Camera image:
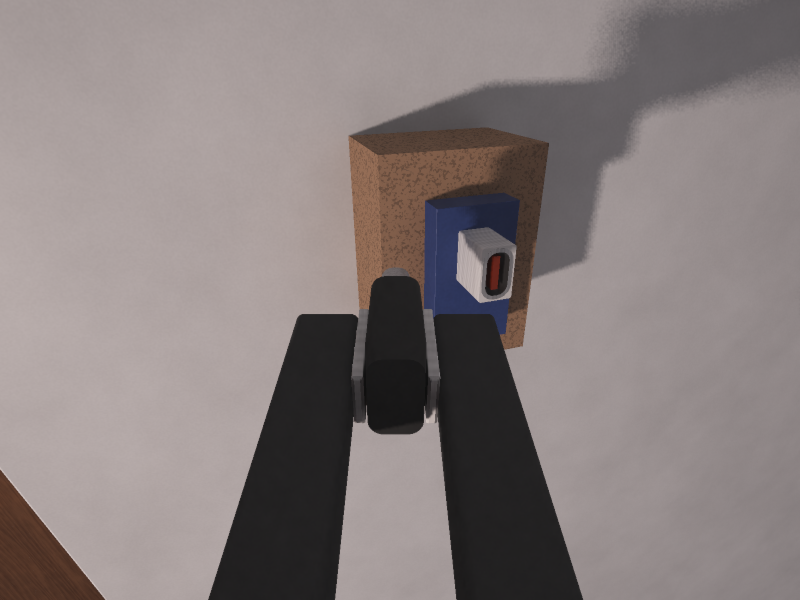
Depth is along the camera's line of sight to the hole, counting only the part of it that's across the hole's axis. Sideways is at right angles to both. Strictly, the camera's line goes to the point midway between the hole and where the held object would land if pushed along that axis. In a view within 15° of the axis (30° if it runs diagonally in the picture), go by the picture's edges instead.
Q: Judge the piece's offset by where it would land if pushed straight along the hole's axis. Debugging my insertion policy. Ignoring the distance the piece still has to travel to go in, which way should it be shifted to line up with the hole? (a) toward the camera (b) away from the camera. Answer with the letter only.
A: b

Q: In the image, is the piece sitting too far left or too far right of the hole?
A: Left

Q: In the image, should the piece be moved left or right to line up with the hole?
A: Right

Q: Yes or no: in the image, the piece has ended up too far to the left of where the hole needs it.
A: Yes

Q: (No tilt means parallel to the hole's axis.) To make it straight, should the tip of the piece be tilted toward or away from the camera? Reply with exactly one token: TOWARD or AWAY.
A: TOWARD

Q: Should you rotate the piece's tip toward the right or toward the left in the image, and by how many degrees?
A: Toward the left, 12.3°

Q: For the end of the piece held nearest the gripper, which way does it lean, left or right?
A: left
